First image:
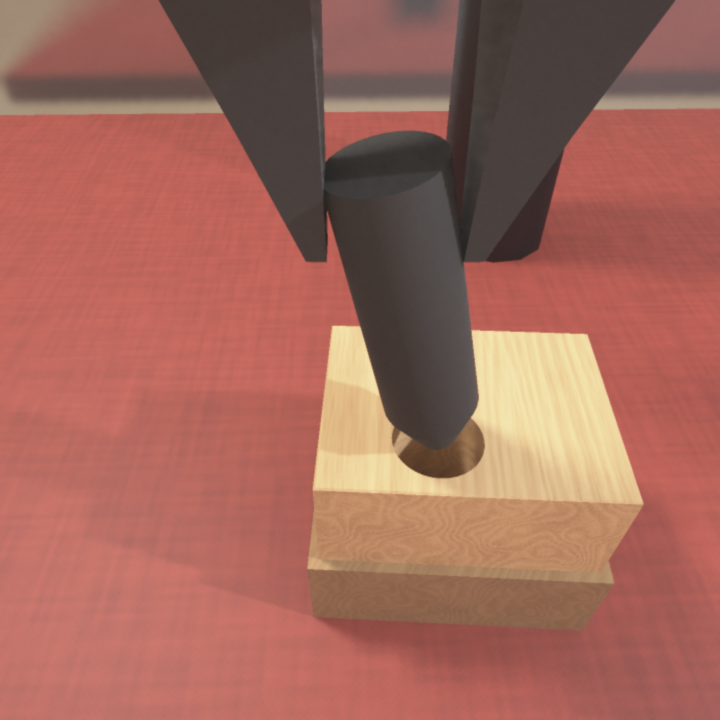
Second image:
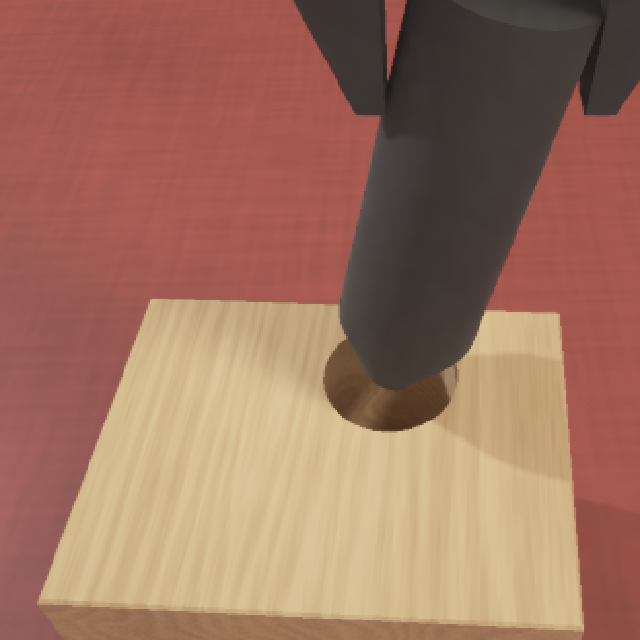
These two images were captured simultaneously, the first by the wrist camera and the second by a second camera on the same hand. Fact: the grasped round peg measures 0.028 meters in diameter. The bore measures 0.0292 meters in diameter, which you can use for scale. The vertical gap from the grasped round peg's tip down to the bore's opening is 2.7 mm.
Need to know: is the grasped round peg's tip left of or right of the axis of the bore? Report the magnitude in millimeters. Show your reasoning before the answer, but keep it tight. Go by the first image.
Tip at (437, 434), bore at (438, 439)
Gap along the axis ≈ 2.7 mm
Pushed straight in, it lands at (436, 439)
Its miss has a component of 1.6 px left
Scale that way ≈ 3.21 px/mm
Offset = 1.6 / 3.21 = 0.5 mm
So: left, 0.5 mm
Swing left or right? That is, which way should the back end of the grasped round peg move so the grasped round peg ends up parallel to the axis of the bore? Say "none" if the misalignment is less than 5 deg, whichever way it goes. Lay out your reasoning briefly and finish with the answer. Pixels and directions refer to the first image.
Tip at (437, 434)
50 mm back along its center line: (413, 313)
If it were straight, that would be at (456, 310)
The difference has a component of 41.9 px left
At about 3.97 px/mm, that's 41.9 / 3.97 = 10.6 mm
Its back end leans asin(10.6 / 50) = 12° that way, so its tip points right
So: right
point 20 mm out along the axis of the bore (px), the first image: (444, 397)
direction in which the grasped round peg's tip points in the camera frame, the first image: [0.21, 0.70, 0.69]
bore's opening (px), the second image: (390, 375)
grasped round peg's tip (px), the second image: (392, 367)
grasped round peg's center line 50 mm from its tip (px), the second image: (446, 194)
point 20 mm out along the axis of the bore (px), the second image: (387, 313)
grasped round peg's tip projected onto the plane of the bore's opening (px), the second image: (393, 375)
